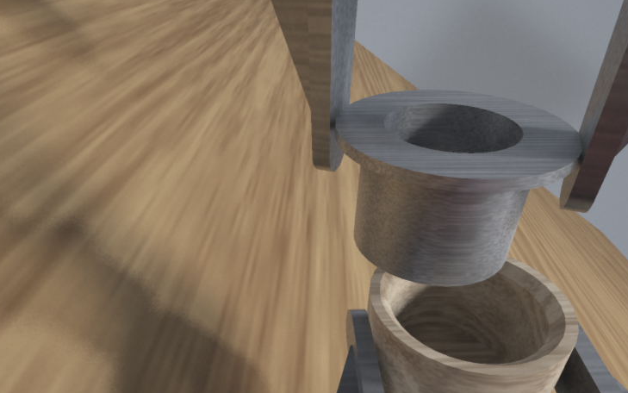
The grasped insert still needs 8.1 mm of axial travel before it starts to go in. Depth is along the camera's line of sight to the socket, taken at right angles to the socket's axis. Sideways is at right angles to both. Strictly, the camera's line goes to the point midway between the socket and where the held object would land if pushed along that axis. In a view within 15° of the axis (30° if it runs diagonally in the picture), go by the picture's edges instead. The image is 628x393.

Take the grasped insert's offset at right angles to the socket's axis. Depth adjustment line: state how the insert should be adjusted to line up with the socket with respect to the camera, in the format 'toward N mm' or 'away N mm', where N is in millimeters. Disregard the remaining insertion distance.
toward 4.5 mm
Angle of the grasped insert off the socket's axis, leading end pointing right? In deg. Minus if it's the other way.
-1
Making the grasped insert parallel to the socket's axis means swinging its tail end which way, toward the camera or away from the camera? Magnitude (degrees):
0°
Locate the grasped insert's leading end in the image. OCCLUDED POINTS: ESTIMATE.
(427, 238)
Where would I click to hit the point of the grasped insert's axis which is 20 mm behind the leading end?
(448, 139)
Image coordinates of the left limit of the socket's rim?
(392, 279)
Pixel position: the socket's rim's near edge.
(458, 350)
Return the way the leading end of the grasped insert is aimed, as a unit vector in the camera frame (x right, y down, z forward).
[0.03, 0.81, 0.58]
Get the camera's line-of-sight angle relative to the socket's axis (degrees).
52°
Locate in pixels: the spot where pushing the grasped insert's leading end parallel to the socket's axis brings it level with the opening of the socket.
(420, 272)
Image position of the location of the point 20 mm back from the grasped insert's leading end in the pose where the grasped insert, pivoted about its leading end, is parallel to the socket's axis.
(446, 138)
